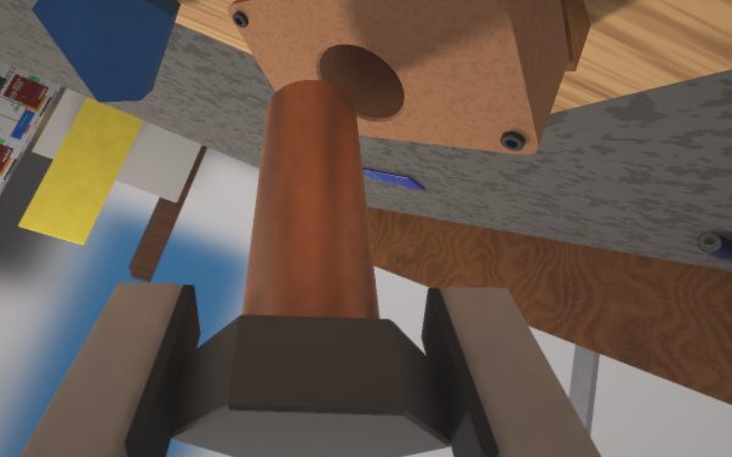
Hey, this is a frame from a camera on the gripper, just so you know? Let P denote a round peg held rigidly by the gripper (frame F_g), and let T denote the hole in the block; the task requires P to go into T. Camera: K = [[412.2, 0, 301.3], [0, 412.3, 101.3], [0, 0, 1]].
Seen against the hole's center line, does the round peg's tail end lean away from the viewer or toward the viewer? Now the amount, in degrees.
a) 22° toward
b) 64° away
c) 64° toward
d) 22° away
a
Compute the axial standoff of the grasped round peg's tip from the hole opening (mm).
18.1
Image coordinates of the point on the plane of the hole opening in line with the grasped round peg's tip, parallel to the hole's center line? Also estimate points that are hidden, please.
[343, 74]
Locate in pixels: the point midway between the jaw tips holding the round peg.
[310, 310]
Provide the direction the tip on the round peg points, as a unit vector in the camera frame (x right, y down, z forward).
[0.02, -0.66, 0.75]
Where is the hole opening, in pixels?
[358, 85]
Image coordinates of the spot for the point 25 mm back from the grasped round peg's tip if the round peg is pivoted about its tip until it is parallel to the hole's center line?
[257, 181]
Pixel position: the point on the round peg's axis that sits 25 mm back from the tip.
[310, 187]
